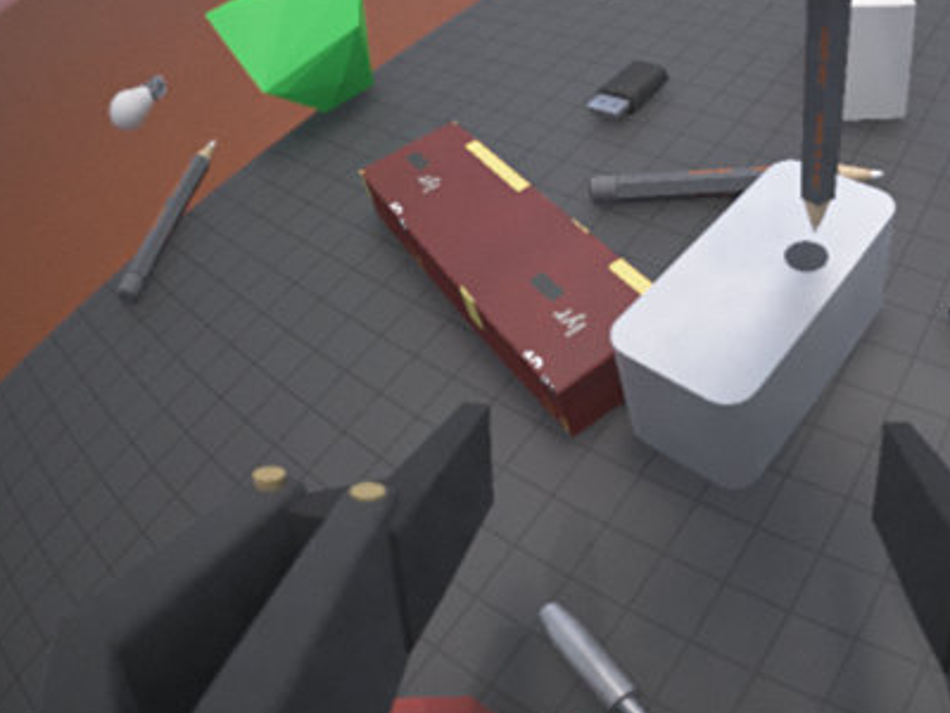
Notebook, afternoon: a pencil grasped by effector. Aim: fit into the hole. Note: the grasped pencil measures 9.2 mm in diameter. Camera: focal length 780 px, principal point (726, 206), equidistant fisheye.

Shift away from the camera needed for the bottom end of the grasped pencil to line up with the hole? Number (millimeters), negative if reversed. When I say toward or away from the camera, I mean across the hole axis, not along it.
-4.3
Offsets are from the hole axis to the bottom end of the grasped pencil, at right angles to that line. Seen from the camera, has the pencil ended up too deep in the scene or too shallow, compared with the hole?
Too deep
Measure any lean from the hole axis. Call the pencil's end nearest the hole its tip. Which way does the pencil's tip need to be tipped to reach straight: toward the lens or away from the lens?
Toward the lens, by 10.3°.
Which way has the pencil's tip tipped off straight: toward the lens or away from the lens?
Away from the lens, by 10.3°.
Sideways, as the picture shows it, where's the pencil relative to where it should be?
Too far right
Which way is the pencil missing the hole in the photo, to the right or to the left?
It's missing it to the right.
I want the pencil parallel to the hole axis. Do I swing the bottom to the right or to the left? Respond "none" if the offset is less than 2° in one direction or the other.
none
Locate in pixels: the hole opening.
(806, 255)
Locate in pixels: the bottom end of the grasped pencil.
(814, 231)
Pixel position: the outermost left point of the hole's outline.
(783, 255)
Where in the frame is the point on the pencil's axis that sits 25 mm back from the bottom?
(819, 162)
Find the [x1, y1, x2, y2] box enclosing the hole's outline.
[783, 240, 828, 272]
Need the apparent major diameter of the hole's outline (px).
45
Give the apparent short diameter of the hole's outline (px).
31
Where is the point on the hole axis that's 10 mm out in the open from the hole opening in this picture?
(807, 225)
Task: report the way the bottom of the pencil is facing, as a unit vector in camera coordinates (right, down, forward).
[0.05, 0.63, 0.78]
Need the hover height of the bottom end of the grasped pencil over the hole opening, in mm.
4.0
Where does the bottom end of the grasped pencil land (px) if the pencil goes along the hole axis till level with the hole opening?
(814, 243)
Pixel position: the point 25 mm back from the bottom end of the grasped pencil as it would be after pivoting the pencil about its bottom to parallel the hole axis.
(817, 148)
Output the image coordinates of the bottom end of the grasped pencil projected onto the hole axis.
(806, 243)
